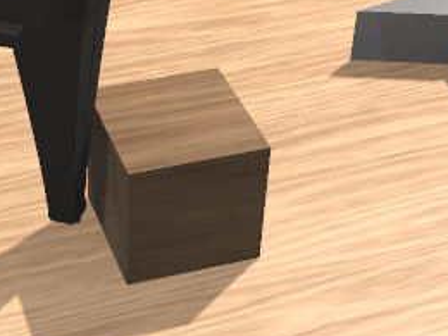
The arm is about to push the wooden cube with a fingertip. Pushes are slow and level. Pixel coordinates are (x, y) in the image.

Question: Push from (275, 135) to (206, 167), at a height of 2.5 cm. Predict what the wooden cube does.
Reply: It slides along with almost no turn.

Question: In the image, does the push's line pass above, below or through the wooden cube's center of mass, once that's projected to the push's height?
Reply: Through it

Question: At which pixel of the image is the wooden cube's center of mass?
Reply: (173, 173)

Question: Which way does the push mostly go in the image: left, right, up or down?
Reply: left
